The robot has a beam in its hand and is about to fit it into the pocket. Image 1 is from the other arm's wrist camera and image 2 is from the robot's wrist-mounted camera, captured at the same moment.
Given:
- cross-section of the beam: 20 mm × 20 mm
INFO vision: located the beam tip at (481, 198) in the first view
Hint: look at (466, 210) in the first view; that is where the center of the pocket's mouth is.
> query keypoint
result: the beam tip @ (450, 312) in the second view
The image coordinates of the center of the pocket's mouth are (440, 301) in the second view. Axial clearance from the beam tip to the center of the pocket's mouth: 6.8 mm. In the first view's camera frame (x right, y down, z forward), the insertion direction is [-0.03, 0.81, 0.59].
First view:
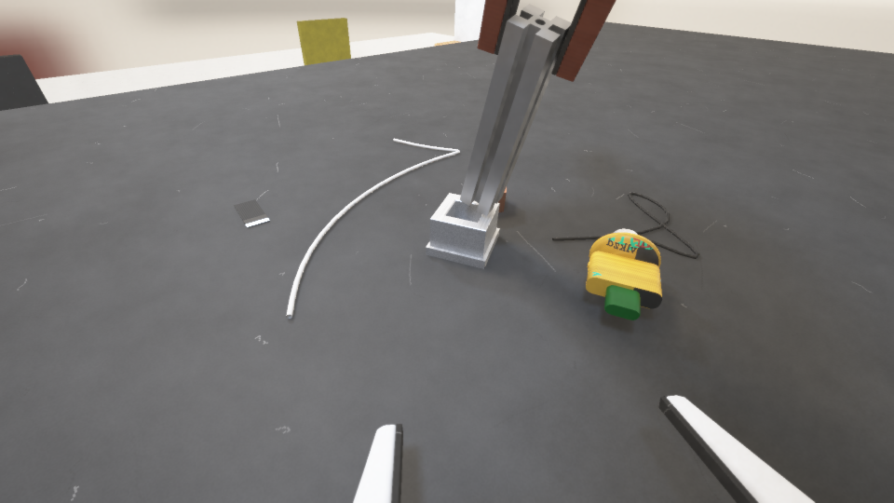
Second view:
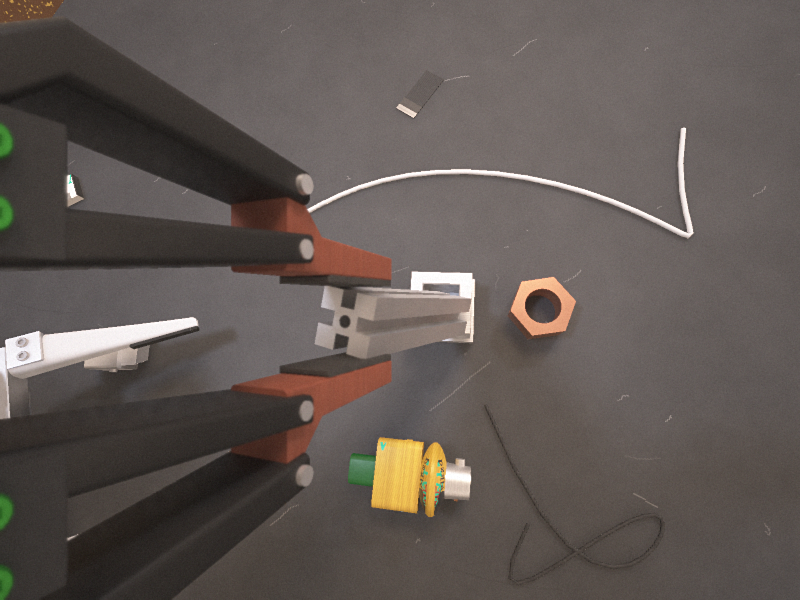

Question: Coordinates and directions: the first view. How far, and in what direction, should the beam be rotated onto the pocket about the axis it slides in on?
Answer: 12 degrees counterclockwise
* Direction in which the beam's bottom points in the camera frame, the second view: [0.42, 0.00, 0.91]

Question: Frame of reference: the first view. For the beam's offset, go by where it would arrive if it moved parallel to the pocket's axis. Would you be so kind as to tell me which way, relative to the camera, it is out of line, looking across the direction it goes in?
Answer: Away from the camera

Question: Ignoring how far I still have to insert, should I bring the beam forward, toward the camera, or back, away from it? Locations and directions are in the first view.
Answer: I should bring it forward.
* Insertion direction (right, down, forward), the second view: [0.13, 0.22, 0.97]
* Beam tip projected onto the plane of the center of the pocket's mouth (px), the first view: (480, 207)

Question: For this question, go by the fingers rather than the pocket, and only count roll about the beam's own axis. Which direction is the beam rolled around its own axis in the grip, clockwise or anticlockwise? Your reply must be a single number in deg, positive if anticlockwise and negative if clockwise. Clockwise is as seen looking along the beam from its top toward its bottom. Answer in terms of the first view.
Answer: -12
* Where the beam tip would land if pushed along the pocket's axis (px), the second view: (451, 314)

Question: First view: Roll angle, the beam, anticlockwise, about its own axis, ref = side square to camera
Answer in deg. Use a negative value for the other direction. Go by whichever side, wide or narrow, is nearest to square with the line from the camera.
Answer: -16

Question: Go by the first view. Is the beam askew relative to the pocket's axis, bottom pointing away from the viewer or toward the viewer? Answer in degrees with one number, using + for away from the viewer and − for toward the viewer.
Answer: +20

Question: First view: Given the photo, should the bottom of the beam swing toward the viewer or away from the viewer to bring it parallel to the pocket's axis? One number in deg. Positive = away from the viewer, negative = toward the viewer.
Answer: -20
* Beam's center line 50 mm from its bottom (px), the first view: (501, 136)
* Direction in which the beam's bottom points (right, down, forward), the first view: [-0.13, 0.54, 0.83]

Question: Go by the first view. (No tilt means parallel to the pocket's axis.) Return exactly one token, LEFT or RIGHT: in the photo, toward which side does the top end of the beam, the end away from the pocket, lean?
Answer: RIGHT

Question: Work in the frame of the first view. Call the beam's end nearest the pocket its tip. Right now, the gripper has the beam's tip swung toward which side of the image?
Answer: Left
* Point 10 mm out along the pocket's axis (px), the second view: (439, 297)
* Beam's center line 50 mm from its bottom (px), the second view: (415, 315)
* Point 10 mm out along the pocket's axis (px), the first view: (467, 196)
